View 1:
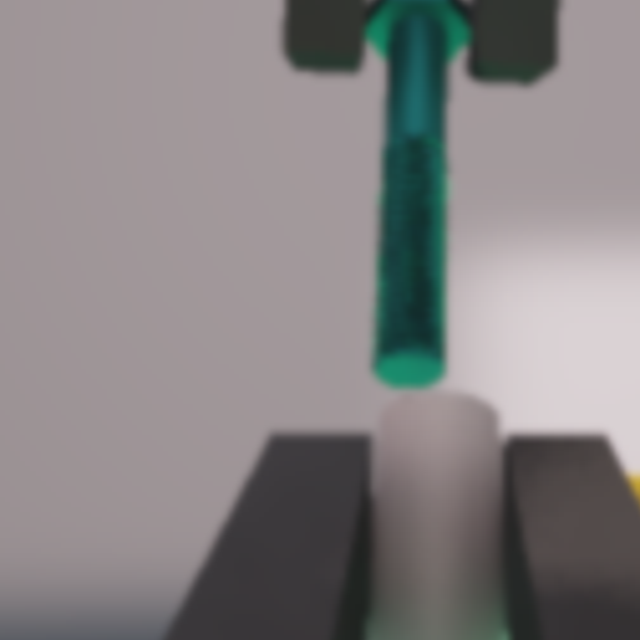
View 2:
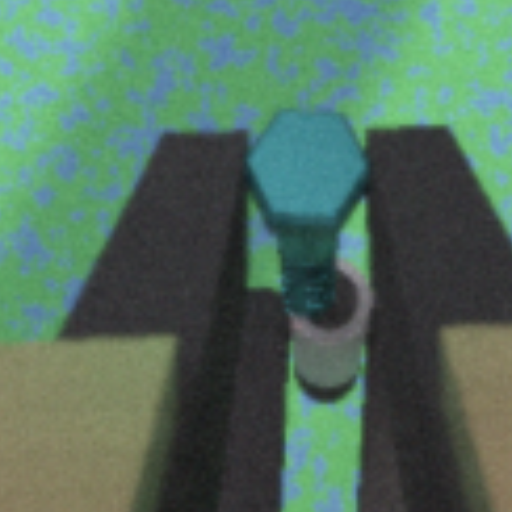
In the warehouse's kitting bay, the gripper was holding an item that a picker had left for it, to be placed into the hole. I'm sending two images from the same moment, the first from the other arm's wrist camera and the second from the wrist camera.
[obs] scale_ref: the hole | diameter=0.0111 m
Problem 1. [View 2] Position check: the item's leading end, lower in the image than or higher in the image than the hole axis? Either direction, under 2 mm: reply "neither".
neither
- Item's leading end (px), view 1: [409, 373]
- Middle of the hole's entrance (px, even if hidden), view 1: [439, 418]
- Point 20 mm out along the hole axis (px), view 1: [440, 280]
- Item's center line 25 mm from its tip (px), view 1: [413, 212]
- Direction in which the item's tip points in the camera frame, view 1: [0.01, 0.75, -0.66]
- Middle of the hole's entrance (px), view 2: [330, 298]
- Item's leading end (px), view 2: [308, 291]
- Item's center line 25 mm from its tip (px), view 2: [308, 251]
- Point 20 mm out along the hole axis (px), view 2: [331, 268]
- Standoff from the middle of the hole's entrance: 5.9 mm
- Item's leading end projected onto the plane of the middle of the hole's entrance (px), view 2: [308, 299]
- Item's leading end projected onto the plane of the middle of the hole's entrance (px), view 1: [408, 416]

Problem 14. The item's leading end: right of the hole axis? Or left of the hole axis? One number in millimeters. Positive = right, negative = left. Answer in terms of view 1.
-3.9
